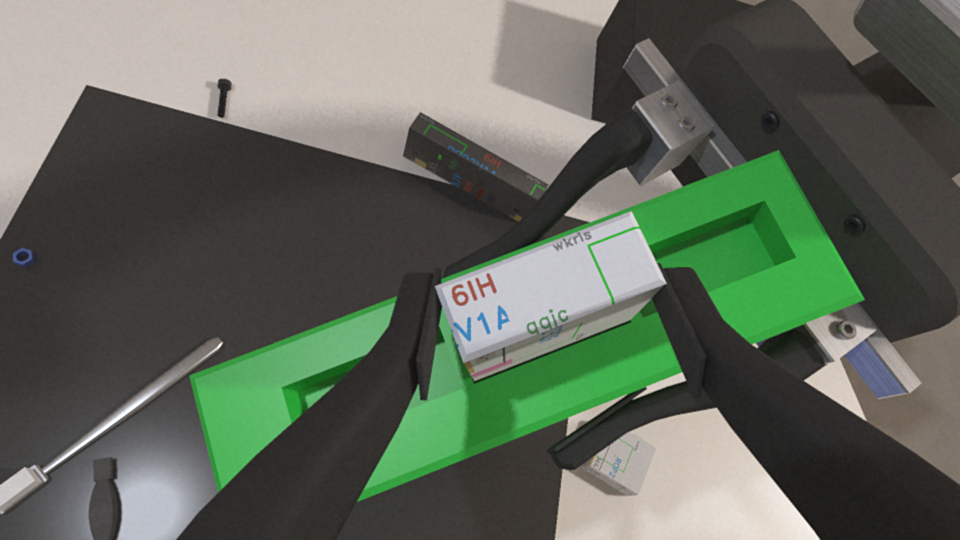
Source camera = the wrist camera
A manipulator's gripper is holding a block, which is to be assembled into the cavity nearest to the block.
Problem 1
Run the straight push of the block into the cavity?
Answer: Yes. It's lined up and straight, so slide it straight in.
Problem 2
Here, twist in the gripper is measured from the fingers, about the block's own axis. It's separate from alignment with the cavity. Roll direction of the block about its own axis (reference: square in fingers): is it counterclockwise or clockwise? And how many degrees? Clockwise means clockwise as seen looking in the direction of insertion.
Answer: counterclockwise, 21°
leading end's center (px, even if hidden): [540, 321]
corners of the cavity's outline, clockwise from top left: [450, 321], [604, 262], [631, 322], [473, 384]
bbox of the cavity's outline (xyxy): [450, 262, 631, 384]
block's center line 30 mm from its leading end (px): [548, 289]
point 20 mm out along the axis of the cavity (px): [545, 302]
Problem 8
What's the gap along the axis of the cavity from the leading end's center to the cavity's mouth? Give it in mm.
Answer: Unclear from nearly end-on: roughly 0 to 10 mm. A side view would settle it.
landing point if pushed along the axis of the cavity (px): [540, 321]
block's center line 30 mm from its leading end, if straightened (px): [548, 289]
